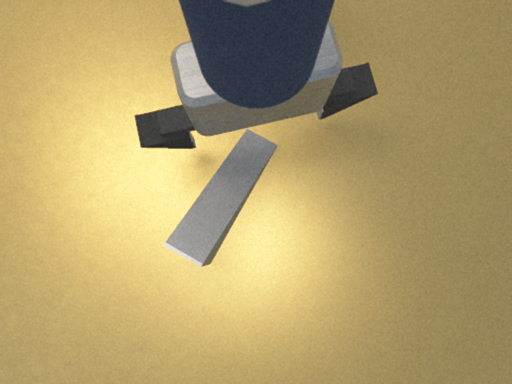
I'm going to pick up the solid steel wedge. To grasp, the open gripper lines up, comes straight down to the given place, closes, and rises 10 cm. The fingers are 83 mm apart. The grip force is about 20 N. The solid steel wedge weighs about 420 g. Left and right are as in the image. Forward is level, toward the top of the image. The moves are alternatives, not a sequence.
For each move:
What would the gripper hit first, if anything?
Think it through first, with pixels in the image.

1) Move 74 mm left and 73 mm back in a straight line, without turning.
Path of the gripper's tip: [256, 129] to [140, 240]
Height above the table: 14 mm to 14 mm
After 55 mm, a finger hits the solid steel wedge at [259, 173].
Answer: The solid steel wedge

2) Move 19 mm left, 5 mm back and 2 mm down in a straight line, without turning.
Path of the gripper's tip: [256, 129] to [228, 137]
Height above the table: 14 mm to 12 mm
Nothing is in the way.
Answer: Nothing

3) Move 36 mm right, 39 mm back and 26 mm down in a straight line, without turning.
Path of the gripper's tip: [256, 129] to [307, 193]
Height above the table: 14 mm to -12 mm
After 24 mm, a finger hits the solid steel wedge at [216, 172].
Answer: The solid steel wedge

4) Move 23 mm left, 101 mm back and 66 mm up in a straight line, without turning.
Path of the gripper's tip: [256, 129] to [206, 298]
Height above the table: 14 mm to 80 mm
Nothing is in the way.
Answer: Nothing

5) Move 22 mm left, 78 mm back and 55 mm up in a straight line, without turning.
Path of the gripper's tip: [256, 129] to [212, 246]
Height above the table: 14 mm to 69 mm
Nothing is in the way.
Answer: Nothing
